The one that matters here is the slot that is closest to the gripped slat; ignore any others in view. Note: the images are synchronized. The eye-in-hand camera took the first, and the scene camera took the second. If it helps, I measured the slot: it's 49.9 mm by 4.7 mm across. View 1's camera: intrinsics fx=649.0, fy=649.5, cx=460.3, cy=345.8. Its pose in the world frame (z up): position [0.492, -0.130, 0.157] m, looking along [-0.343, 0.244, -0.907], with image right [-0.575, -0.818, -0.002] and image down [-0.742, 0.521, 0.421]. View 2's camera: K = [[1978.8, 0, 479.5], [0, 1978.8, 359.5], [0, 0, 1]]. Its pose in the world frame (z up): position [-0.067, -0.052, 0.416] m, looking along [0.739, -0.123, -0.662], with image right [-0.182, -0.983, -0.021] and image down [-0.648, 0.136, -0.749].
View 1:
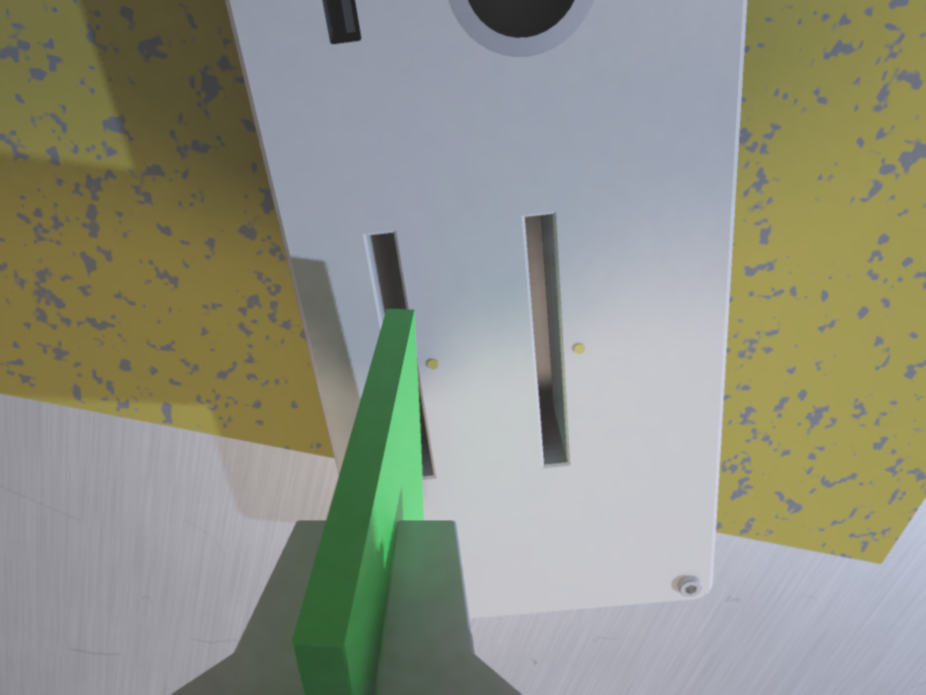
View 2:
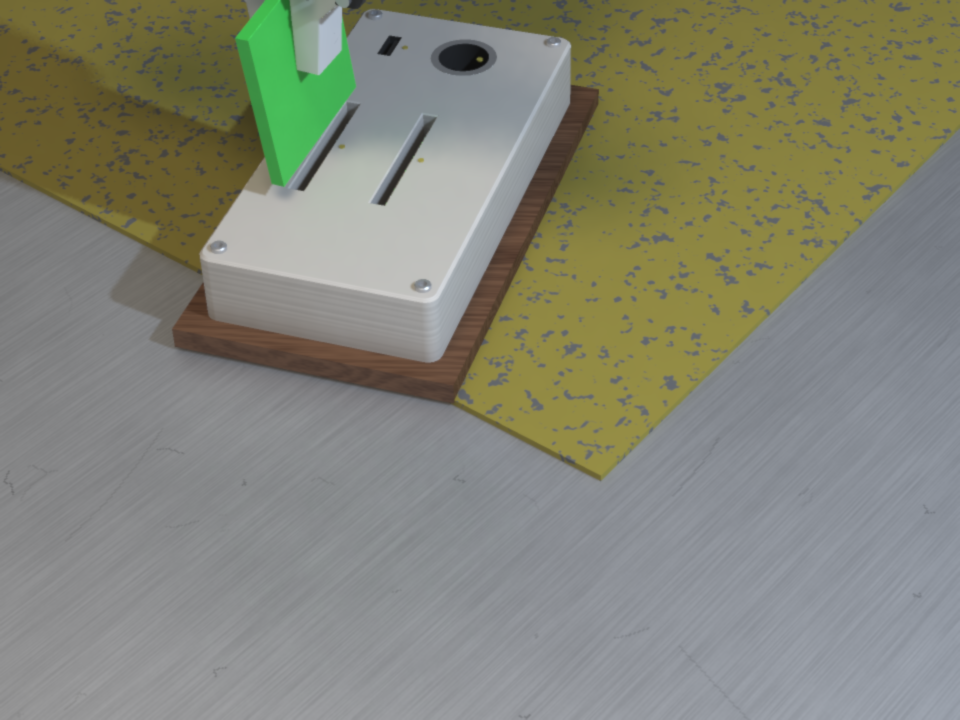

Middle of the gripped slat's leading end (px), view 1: x=407, y=432
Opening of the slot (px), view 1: x=402, y=366
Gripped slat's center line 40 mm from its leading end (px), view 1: x=372, y=640
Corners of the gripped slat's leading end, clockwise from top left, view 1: x=386, y=308, x=414, y=308, x=424, y=530, x=402, y=530
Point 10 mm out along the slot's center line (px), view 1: x=397, y=393
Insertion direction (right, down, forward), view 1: [0.00, -0.42, 0.91]
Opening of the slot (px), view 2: x=325, y=144
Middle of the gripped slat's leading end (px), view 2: x=315, y=134
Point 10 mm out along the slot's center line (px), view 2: x=323, y=118
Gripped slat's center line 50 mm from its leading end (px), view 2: x=286, y=6
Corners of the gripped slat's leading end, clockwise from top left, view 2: x=344, y=84, x=356, y=87, x=284, y=187, x=271, y=184
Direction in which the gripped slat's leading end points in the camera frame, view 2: [0.11, 0.68, 0.73]
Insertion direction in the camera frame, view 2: [0.02, 0.75, 0.66]
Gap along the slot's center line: 9 mm
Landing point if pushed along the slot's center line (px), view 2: x=317, y=159
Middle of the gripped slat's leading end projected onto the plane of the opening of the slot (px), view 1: x=411, y=405

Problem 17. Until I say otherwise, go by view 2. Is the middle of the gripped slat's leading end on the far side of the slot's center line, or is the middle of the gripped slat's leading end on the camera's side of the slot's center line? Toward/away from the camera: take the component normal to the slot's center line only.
Camera's side

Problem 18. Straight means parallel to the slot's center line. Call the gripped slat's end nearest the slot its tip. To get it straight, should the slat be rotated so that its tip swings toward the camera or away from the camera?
Toward the camera

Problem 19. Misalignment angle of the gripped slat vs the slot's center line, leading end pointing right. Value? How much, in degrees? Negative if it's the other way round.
6

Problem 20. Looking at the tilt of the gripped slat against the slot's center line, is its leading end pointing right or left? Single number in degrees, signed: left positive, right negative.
-6

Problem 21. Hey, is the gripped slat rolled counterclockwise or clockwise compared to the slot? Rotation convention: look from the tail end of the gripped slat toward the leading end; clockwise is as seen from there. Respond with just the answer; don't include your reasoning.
Clockwise

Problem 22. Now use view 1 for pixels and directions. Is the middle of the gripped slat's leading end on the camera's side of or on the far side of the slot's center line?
Far side

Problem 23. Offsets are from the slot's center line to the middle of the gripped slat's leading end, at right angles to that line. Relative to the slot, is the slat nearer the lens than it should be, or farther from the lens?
Farther

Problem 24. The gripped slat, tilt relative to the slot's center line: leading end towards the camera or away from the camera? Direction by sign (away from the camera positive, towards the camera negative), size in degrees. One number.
-8

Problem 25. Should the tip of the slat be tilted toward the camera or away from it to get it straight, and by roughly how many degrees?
Away from the camera, 8°
